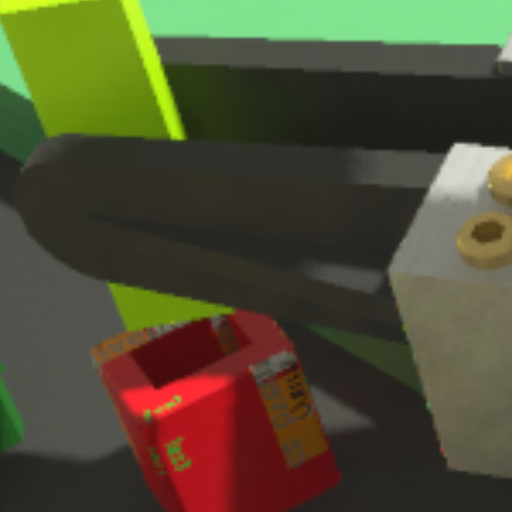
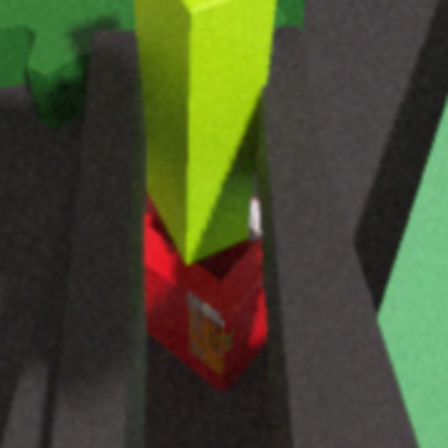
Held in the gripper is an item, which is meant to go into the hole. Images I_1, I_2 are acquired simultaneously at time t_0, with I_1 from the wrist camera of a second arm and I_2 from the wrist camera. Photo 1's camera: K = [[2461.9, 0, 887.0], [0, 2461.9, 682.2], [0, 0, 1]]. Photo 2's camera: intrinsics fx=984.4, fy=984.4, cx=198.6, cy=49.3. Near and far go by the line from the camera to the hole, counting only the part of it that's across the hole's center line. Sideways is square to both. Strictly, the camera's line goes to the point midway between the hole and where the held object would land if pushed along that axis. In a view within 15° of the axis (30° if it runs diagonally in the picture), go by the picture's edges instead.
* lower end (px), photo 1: (181, 300)
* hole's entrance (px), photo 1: (190, 347)
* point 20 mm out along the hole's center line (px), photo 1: (133, 207)
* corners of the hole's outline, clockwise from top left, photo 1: (127, 351), (223, 305), (253, 343), (156, 391)
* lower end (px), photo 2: (194, 209)
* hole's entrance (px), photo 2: (203, 230)
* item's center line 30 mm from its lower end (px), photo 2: (199, 29)
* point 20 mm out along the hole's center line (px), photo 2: (202, 133)
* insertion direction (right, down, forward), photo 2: [0.01, 0.64, 0.77]
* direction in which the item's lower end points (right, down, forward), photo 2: [-0.02, 0.64, 0.77]
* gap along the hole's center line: 8.3 mm
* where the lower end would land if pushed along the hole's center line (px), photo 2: (195, 246)
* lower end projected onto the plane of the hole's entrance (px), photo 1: (204, 356)

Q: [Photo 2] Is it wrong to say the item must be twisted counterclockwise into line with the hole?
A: No

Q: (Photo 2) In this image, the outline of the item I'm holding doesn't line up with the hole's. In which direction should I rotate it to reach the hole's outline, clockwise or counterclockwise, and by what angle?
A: Counterclockwise, 24°.

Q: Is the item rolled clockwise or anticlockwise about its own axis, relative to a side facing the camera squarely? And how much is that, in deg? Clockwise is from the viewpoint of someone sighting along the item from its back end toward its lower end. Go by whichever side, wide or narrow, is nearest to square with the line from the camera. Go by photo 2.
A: anticlockwise, 28 degrees

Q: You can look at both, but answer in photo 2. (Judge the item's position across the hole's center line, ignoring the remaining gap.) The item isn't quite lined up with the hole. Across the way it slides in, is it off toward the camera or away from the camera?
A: toward

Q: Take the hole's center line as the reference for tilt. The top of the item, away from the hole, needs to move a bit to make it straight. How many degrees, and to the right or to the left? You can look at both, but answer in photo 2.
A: 2° to the left

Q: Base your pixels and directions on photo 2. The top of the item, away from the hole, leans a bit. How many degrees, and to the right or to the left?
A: 2° to the right

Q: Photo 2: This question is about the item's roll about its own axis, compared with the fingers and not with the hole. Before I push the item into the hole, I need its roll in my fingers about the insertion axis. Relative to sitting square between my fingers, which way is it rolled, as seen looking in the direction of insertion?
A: Counterclockwise

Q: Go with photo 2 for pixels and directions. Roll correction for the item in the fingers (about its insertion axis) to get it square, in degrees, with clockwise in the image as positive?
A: 25°

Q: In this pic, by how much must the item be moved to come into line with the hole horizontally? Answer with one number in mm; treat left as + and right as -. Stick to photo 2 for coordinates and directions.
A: -1.0 mm
